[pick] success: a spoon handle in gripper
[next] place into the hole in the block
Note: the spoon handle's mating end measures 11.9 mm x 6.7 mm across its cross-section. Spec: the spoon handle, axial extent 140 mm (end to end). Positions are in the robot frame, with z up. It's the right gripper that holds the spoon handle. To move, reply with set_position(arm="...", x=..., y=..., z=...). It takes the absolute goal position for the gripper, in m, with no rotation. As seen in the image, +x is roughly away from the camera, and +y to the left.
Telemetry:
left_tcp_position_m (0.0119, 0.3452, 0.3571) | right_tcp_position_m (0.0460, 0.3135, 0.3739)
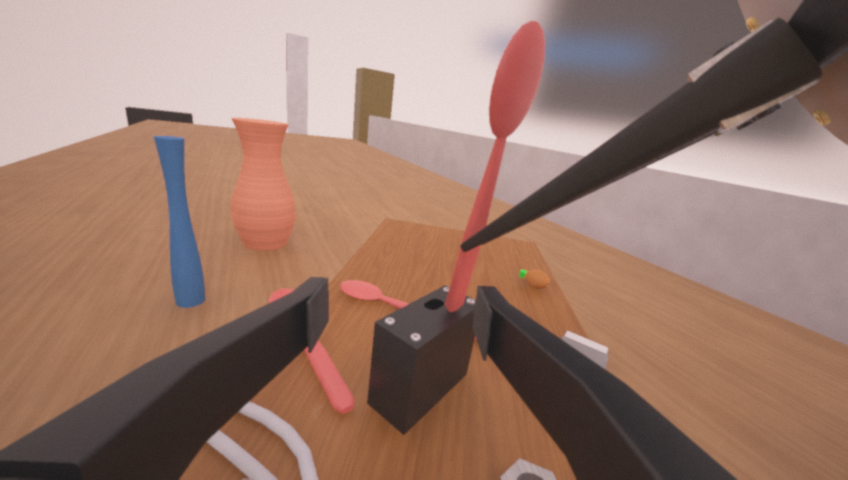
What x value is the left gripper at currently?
0.0119

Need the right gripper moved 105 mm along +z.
set_position(arm="right", x=0.0460, y=0.3135, z=0.4789)

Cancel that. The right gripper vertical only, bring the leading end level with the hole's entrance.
set_position(arm="right", x=0.0460, y=0.3135, z=0.3732)
